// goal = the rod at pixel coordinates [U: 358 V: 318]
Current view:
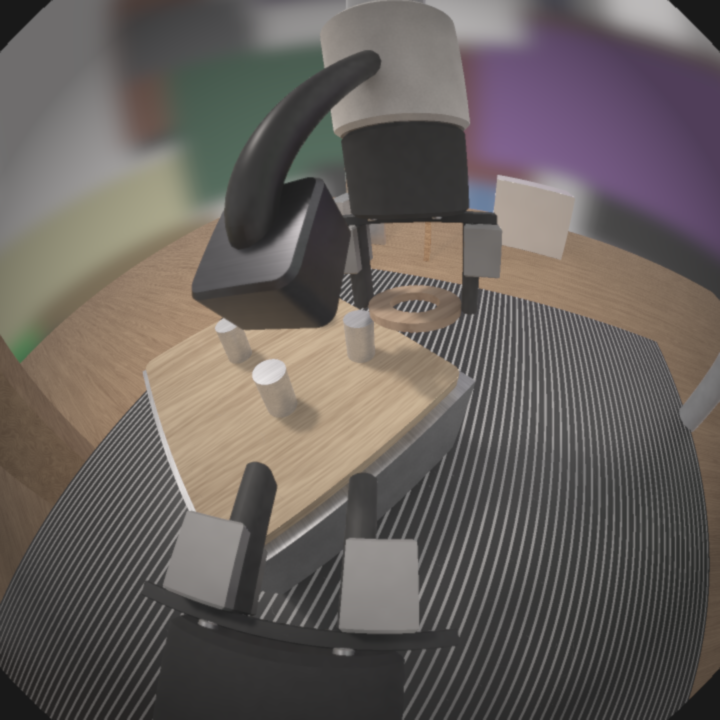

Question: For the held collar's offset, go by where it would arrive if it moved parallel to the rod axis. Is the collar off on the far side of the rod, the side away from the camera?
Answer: No
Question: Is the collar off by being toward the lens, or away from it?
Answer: Toward the lens, 7.3 mm.
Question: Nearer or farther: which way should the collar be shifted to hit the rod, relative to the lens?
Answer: Farther
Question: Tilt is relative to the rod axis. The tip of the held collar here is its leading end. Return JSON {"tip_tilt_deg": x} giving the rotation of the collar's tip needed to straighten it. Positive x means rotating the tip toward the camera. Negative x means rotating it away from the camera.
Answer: {"tip_tilt_deg": -9}
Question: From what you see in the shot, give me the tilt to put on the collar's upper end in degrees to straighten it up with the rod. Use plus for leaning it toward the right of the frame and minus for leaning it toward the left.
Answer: 4°
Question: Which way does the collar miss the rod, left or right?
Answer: right
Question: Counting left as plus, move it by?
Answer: 38.6 mm
